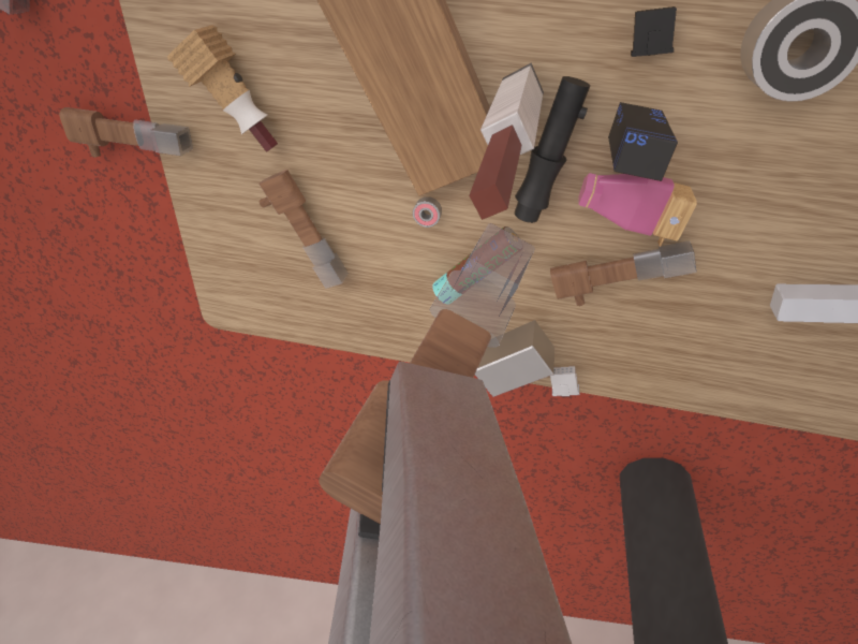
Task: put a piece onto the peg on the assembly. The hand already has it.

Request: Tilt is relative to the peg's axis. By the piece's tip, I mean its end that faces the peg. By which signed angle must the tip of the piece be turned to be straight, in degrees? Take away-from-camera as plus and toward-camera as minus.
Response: +9°
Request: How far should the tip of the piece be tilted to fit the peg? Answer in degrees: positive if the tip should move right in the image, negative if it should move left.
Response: -9°
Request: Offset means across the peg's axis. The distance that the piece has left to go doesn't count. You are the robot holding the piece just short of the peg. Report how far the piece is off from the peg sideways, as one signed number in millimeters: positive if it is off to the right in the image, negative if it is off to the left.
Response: +7.7 mm
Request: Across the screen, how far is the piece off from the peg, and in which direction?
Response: 7.7 mm to the right
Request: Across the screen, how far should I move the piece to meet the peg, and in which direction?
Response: 7.7 mm to the left
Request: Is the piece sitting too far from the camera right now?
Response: Yes
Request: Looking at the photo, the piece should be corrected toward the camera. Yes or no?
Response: Yes
